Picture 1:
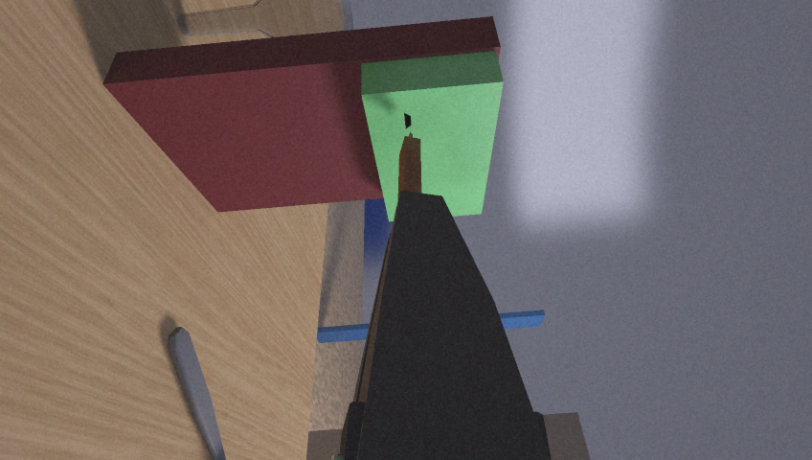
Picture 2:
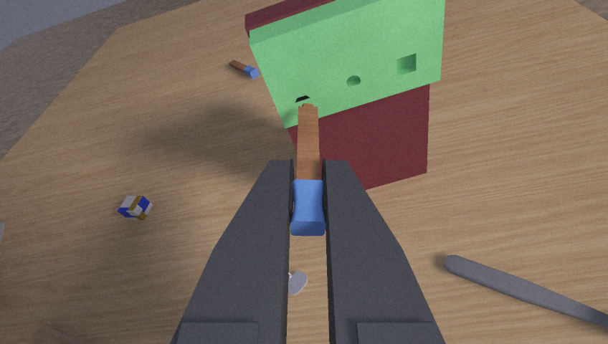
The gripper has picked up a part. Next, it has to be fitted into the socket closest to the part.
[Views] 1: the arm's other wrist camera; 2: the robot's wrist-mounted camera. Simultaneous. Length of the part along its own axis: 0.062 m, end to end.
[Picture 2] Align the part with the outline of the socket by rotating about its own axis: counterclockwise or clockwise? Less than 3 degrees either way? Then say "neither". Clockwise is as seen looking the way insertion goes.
Counterclockwise
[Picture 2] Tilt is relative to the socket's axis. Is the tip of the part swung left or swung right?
It's swung right.
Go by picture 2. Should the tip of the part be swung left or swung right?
It should be swung left.
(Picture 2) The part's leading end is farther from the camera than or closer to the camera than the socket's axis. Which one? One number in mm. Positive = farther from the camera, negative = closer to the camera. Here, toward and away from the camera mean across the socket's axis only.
-0.3
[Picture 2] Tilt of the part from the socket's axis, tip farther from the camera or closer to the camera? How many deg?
Closer, 4 degrees
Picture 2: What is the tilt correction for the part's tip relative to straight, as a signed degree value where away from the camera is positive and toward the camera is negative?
+4°
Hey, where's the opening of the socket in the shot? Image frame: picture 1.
(407, 120)
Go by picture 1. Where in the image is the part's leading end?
(409, 138)
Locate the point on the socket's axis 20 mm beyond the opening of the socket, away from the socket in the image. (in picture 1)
(411, 168)
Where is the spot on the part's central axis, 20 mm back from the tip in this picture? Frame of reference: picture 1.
(409, 180)
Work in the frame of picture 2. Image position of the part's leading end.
(307, 104)
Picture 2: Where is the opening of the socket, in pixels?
(302, 98)
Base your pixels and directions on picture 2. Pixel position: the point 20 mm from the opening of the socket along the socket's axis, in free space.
(308, 125)
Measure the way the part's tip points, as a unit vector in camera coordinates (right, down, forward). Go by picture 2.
[0.00, -0.79, 0.62]
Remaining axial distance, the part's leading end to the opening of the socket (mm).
5.8 mm
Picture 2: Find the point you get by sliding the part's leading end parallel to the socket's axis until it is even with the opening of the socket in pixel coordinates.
(306, 97)
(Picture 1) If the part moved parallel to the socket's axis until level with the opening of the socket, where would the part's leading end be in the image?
(408, 124)
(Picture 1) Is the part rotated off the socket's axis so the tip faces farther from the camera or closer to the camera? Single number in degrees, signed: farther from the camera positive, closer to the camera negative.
9
